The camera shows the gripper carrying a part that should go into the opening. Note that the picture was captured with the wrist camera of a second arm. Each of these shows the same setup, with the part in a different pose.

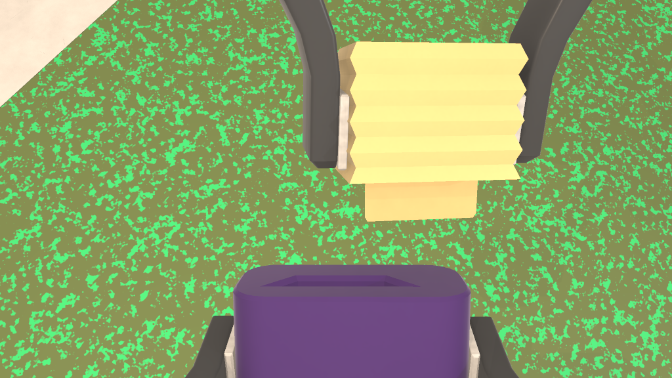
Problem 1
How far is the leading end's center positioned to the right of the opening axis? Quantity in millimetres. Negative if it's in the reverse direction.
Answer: 16.2

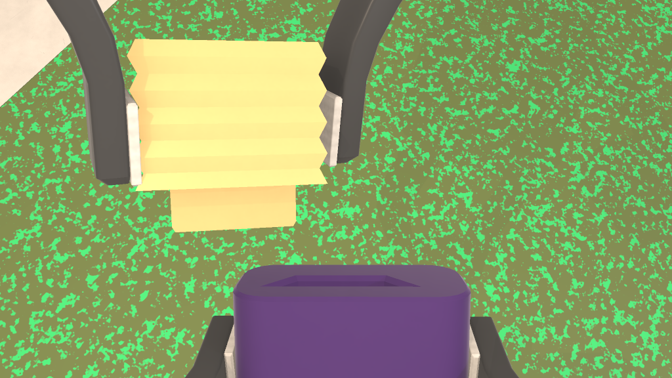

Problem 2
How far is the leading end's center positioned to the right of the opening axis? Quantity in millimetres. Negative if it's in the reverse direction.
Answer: -21.2

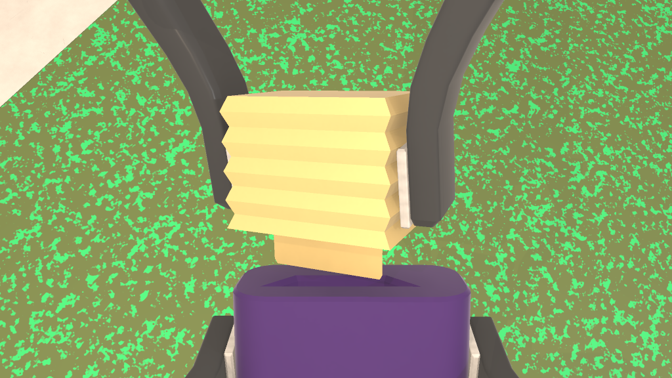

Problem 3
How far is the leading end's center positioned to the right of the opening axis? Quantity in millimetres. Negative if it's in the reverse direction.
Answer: -2.1

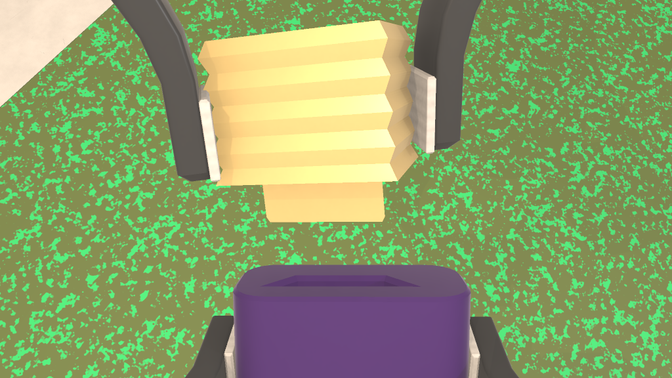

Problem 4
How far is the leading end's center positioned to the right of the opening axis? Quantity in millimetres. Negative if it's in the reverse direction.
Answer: -2.6

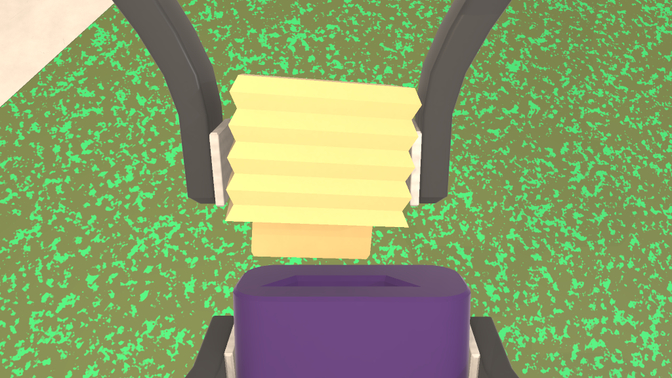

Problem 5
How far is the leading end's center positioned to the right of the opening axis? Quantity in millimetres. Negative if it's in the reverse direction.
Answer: -6.2

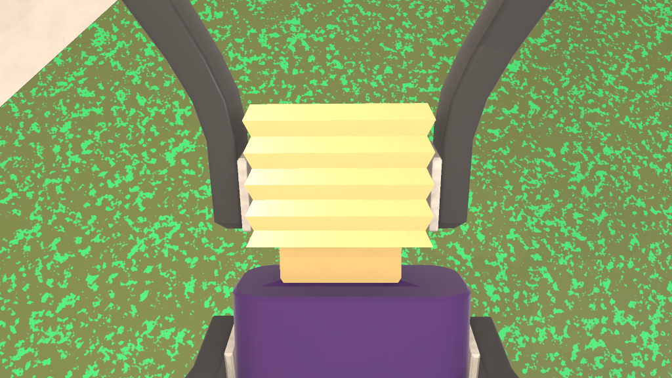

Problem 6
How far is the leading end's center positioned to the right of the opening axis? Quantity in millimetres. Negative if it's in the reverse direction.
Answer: 0.0

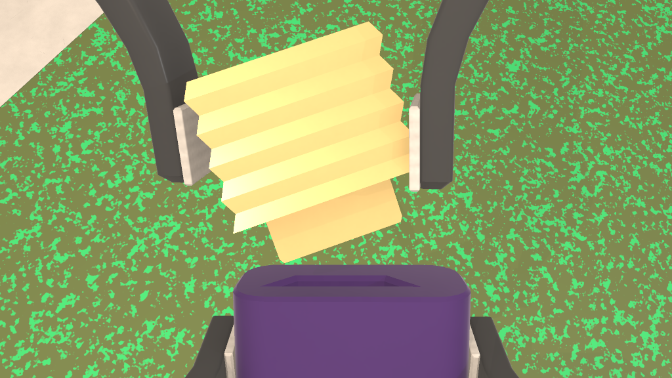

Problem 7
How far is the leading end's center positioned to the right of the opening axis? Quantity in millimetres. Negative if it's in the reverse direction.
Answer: 0.3

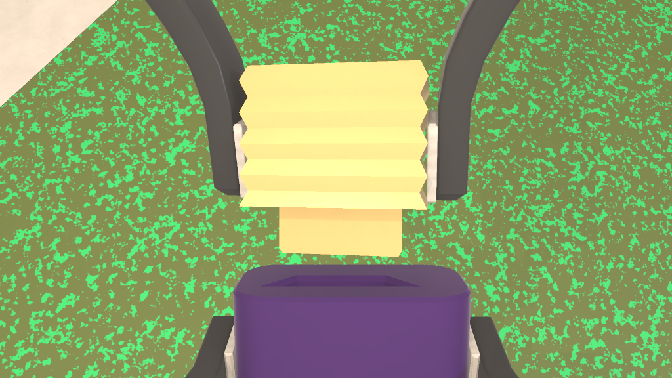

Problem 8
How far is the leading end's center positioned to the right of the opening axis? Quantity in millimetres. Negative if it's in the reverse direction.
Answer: 0.0
